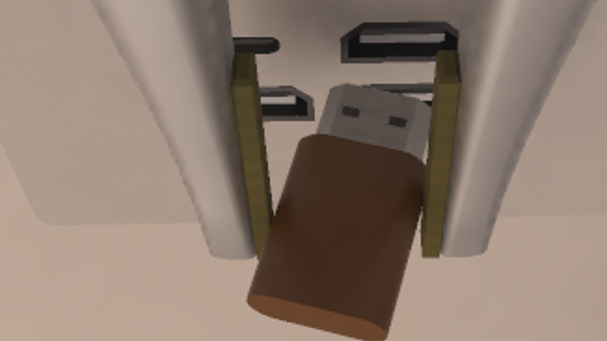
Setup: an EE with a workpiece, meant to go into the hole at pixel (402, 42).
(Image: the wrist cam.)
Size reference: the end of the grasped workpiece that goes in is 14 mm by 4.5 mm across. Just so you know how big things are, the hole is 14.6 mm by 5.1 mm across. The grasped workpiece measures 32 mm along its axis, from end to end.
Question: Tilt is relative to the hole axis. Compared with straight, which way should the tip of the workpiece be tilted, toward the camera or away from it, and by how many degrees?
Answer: Away from the camera, 10°

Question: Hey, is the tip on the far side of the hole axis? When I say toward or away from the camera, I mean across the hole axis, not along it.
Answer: Yes

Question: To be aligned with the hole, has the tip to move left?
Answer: No

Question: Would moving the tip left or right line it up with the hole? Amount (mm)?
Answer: Right, 3.0 mm

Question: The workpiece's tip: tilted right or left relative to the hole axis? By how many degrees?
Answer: Right, 17°

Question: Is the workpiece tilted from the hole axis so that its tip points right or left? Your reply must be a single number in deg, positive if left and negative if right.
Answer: -17

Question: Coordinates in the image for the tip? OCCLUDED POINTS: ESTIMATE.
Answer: (382, 99)

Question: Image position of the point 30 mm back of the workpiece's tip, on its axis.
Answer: (320, 306)

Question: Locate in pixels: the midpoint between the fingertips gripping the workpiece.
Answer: (348, 246)

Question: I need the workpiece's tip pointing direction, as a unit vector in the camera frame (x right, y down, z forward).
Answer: [0.26, -0.88, 0.39]

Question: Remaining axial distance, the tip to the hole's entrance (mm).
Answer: 7.0 mm

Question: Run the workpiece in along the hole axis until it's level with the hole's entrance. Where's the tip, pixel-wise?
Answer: (381, 61)

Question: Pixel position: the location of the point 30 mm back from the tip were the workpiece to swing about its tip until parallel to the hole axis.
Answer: (390, 291)

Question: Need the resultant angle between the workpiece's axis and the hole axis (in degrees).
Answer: 19°
